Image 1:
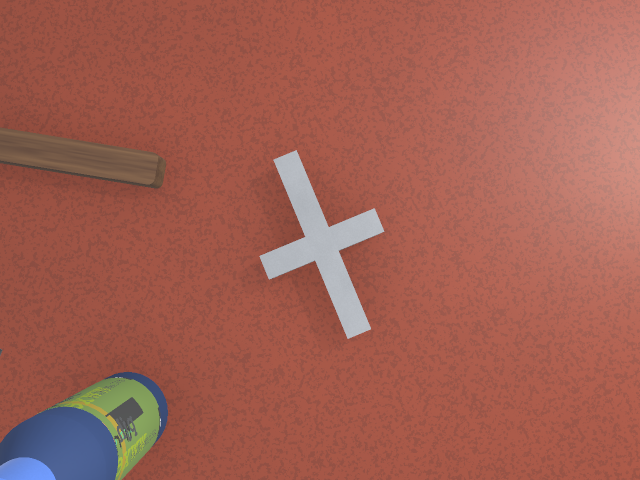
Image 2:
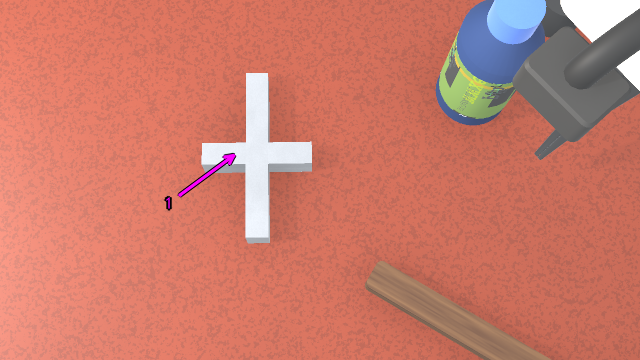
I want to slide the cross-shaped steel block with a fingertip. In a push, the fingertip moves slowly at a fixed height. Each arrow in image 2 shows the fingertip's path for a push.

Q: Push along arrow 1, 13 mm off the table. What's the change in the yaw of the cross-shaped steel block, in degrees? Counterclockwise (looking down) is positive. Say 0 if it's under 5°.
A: -19
